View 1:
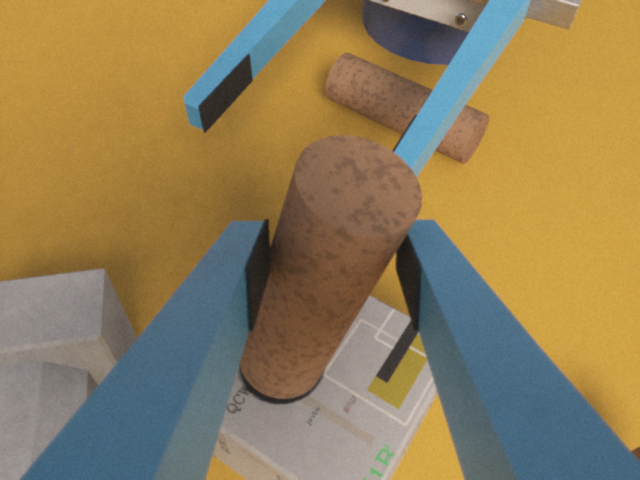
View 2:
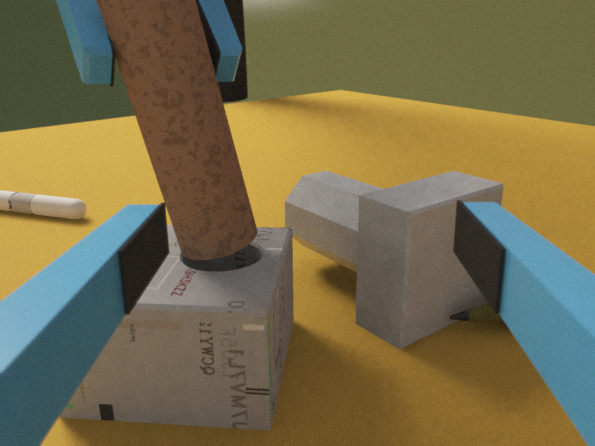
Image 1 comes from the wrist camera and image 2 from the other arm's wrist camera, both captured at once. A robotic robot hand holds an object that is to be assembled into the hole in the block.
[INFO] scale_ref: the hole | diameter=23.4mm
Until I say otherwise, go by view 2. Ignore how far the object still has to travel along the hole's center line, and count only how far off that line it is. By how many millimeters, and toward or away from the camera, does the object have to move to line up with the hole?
0.7 mm toward the camera.
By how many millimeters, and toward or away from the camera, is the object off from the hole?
0.7 mm away from the camera.
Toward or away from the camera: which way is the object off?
Away from the camera
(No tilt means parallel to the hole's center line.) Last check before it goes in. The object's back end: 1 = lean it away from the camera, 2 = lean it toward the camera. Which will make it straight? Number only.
1
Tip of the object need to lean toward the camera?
Yes
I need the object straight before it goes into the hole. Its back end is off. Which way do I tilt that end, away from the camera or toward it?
Away from the camera.
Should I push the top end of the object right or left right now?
Right
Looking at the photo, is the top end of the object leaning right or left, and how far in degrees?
Left, 12°
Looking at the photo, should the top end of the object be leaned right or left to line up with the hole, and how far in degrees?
Right, 12°
